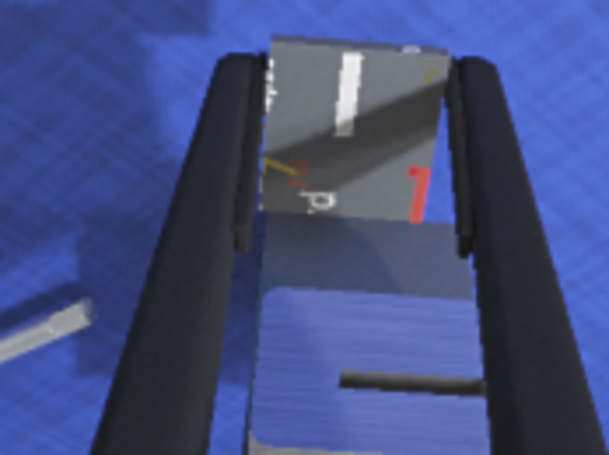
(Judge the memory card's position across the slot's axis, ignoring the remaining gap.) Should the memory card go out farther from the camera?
Yes
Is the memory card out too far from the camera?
No
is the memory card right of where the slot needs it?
no
